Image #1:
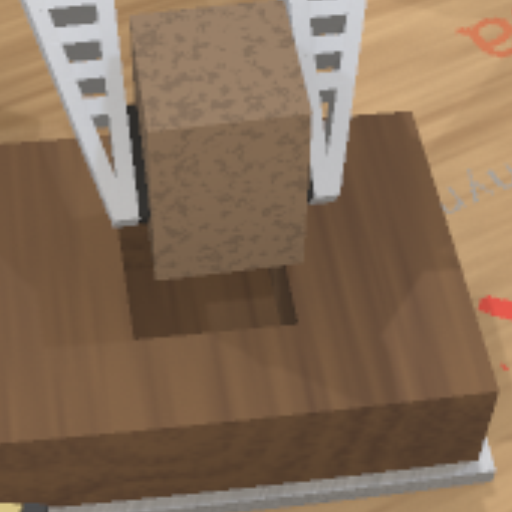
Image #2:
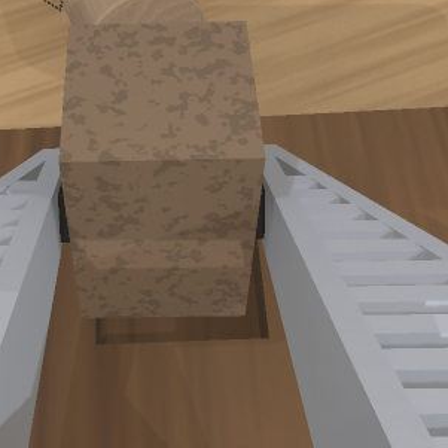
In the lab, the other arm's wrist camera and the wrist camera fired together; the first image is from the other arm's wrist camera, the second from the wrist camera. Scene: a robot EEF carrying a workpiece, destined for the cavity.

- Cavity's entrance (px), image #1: x=204, y=268
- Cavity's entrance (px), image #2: x=178, y=264
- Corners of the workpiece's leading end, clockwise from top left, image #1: x=138, y=167, x=278, y=151, x=303, y=263, x=155, y=281
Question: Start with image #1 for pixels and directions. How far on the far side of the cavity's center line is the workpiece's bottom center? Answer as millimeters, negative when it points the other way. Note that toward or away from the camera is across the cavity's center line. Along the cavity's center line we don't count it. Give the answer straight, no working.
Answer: 3.3
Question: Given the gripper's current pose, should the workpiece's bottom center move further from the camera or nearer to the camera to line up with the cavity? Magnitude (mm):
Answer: 3.3 mm nearer
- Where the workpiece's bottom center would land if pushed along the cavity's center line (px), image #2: x=164, y=280
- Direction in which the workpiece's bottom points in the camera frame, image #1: [-0.01, 0.65, 0.76]
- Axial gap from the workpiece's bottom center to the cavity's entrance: 10.5 mm
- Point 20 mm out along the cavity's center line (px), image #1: x=208, y=190
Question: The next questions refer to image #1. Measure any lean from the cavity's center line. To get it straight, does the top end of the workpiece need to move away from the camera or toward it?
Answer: Away
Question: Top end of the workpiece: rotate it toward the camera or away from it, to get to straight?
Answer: Away
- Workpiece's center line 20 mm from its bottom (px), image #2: x=160, y=169
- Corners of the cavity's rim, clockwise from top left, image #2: x=99, y=200, x=252, y=193, x=269, y=338, x=95, y=344
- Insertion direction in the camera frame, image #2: [0.08, 0.66, 0.75]
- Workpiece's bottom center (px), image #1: x=219, y=214
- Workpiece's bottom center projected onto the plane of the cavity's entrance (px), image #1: x=216, y=253
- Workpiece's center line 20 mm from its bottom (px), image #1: x=218, y=136
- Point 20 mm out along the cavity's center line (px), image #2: x=173, y=198
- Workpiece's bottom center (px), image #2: x=161, y=247
